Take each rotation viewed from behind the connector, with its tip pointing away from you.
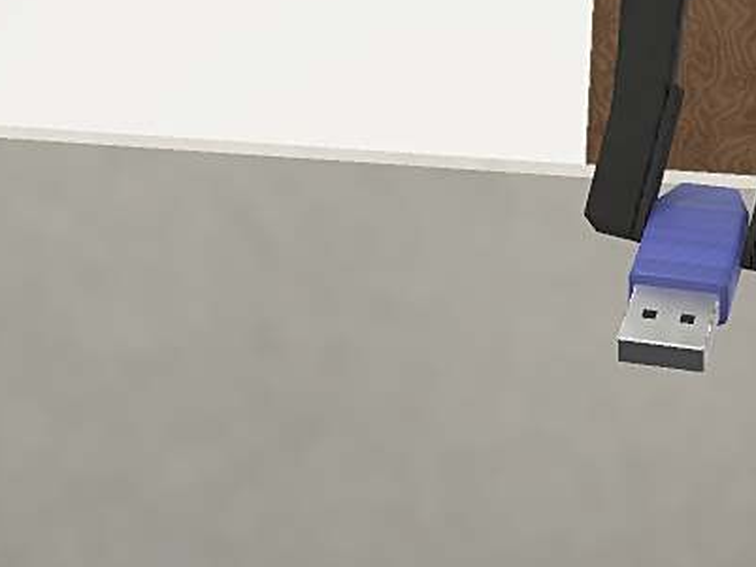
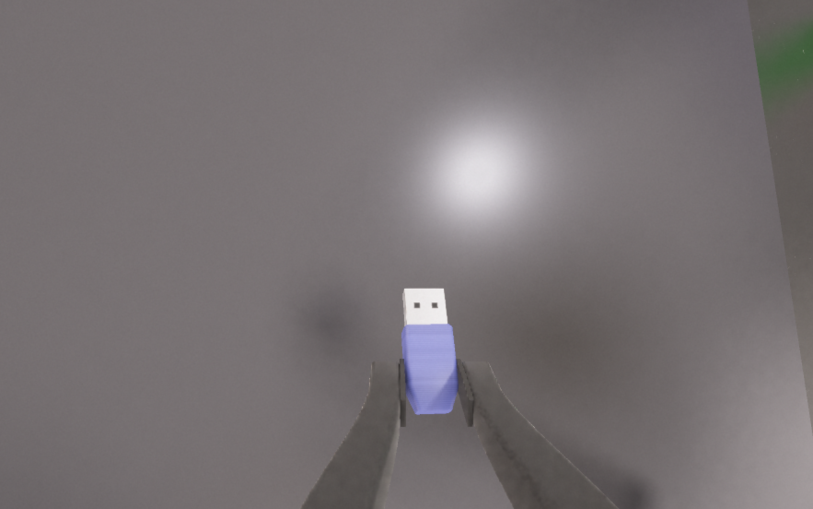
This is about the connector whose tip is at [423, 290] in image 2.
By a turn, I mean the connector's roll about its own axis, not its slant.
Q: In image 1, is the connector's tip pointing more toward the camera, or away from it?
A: toward

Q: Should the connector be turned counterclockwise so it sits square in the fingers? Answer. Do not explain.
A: yes
